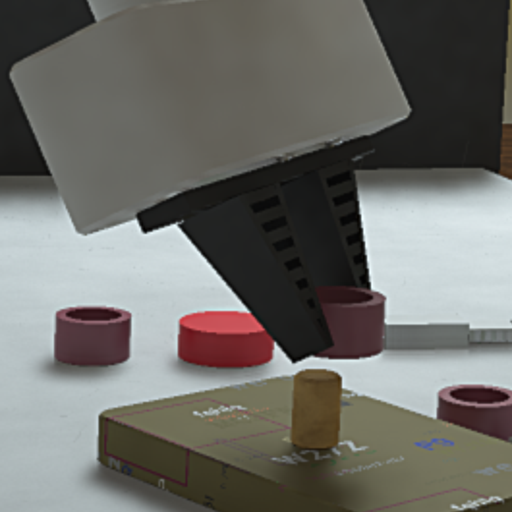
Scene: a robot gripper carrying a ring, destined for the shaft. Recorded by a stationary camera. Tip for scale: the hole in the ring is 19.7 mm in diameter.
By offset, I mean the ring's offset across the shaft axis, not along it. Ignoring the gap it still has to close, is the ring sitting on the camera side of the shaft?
Yes

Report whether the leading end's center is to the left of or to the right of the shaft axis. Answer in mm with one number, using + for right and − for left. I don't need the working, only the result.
5.1

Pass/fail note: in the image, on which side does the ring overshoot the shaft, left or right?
Right

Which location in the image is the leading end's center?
(337, 348)

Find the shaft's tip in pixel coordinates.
(318, 374)

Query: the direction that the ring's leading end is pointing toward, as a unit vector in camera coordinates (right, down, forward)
[-0.06, 0.99, 0.09]

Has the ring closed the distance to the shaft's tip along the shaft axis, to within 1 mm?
No

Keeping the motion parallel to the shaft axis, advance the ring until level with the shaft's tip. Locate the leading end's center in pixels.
(335, 378)
